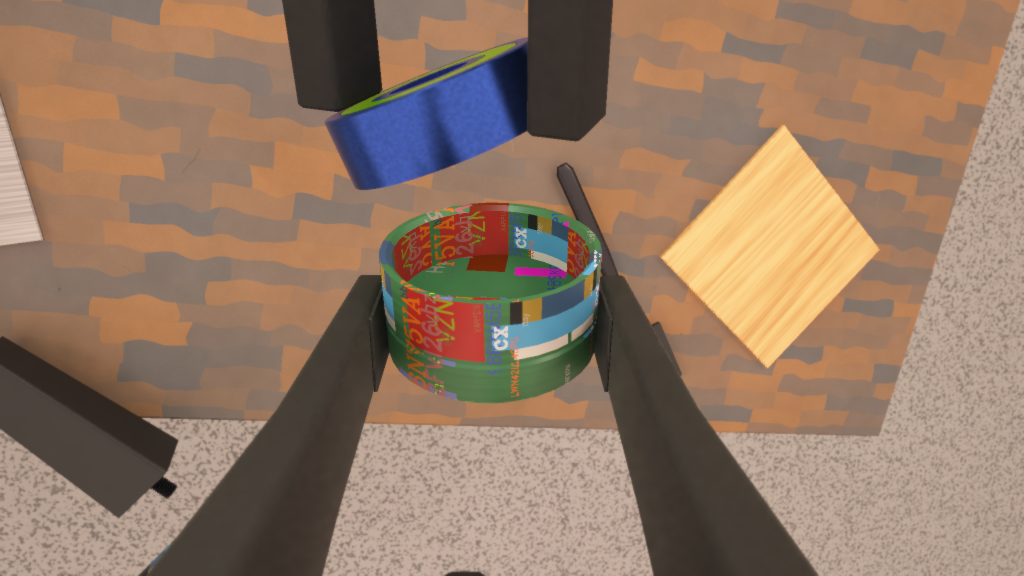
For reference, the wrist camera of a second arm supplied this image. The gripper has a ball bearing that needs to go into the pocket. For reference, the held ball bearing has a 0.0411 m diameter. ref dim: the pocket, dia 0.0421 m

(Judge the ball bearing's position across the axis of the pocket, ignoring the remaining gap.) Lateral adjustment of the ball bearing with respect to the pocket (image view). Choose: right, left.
Right
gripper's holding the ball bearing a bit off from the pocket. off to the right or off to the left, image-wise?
to the left
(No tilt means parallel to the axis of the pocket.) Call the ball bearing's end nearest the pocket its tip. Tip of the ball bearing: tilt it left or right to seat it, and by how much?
Left by 19.9°
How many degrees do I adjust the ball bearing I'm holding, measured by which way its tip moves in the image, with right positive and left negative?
-19.9°
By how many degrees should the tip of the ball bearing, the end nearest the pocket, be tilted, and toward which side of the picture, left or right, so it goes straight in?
19.9° to the left
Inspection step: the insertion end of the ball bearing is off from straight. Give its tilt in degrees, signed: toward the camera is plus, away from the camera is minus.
8.7°
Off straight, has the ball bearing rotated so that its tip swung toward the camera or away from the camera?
Toward the camera
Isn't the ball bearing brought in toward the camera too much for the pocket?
Yes
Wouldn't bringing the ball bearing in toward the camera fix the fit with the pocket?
No
